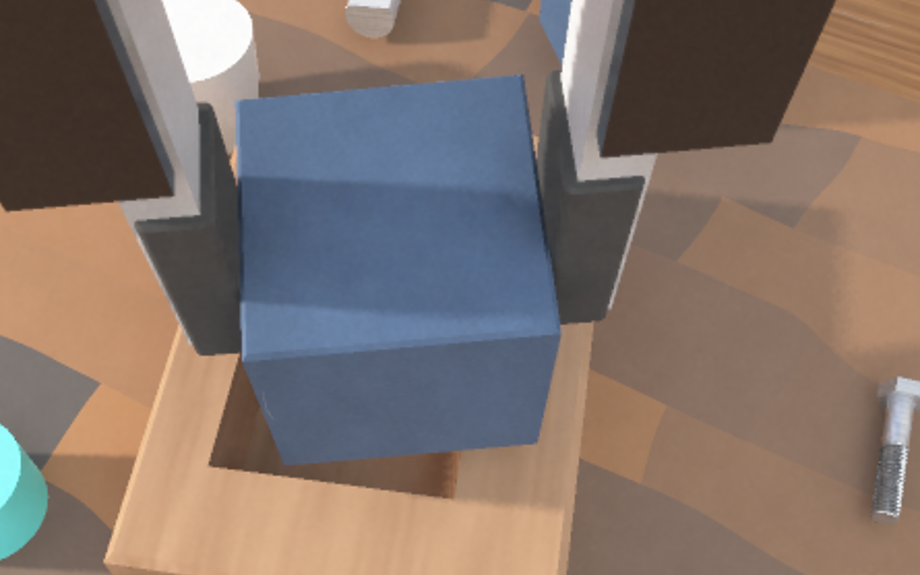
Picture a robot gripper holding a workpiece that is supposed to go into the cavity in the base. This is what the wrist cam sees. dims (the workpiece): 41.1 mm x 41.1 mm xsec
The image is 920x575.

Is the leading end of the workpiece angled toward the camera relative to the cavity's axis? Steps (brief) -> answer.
Leading end at (401, 342)
30 mm back along its center line: (393, 249)
If it were straight, that would be at (390, 229)
The difference has a component of 19.5 px toward the camera
At about 5.53 px/mm, that's 19.5 / 5.53 = 3.5 mm
Its top leans asin(3.5 / 30) = 7° that way, so its leading end points away from the camera
Answer: No
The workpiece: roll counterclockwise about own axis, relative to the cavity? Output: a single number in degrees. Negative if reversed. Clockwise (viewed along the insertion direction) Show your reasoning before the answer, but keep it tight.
Across its leading end, its midline runs from (284, 353) to (518, 332)
Matched to the cavity, that would run from (286, 327) to (518, 358)
So it's rolled about 14° counterclockwise
Answer: 14
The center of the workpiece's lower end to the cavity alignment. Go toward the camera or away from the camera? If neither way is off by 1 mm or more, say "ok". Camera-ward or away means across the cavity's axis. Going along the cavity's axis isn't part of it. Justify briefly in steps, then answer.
Leading end at (401, 342), cavity at (352, 375)
Gap along the axis ≈ 11.4 mm
Pushed straight in, it lands at (404, 377)
Its miss has a component of 9.0 px toward the camera
Scale that way ≈ 4.77 px/mm
Offset = 9.0 / 4.77 = 1.9 mm
Answer: Away
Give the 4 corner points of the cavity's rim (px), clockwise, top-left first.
(263, 266), (488, 291), (454, 499), (207, 466)
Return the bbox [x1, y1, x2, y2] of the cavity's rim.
[207, 266, 488, 499]
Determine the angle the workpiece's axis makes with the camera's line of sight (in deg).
26
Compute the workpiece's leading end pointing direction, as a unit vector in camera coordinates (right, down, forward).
[0.04, 0.36, 0.93]
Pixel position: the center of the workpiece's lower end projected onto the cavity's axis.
(346, 340)
